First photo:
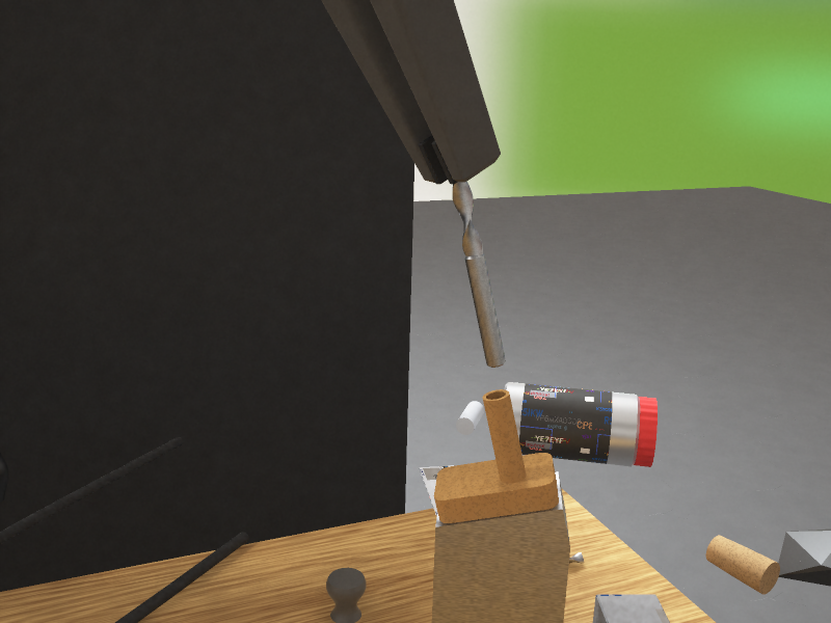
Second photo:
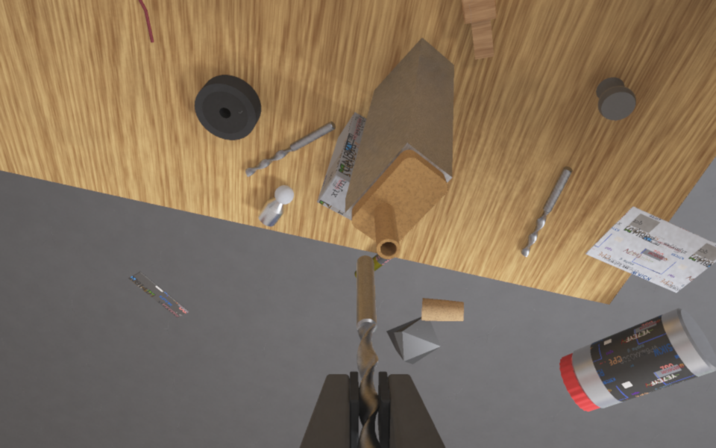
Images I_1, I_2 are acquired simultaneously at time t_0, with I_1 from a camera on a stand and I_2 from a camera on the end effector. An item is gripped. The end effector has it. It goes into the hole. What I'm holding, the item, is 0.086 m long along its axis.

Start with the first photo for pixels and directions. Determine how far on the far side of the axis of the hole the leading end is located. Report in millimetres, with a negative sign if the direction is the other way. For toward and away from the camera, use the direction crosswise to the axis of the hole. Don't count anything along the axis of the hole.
-10
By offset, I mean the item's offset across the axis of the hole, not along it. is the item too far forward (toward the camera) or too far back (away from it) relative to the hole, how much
too far forward, 10 mm
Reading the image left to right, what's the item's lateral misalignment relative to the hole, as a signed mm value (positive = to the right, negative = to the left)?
+2 mm
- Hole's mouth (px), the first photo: (495, 395)
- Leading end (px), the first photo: (496, 364)
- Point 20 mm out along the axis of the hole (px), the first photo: (484, 342)
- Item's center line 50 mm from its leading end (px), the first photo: (467, 220)
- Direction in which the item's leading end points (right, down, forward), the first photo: [0.21, 0.94, 0.27]
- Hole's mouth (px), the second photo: (388, 249)
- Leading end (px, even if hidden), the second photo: (365, 261)
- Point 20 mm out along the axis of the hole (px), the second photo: (391, 277)
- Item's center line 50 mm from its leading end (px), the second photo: (367, 353)
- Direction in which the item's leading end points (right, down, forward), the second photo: [0.01, -0.47, 0.88]
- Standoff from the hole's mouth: 15 mm
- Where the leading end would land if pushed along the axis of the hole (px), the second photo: (364, 241)
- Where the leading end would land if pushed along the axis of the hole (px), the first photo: (504, 405)
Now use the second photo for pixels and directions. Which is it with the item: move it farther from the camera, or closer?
Move it farther from the camera, 5 mm.
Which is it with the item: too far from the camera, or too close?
Too close to the camera, 5 mm.
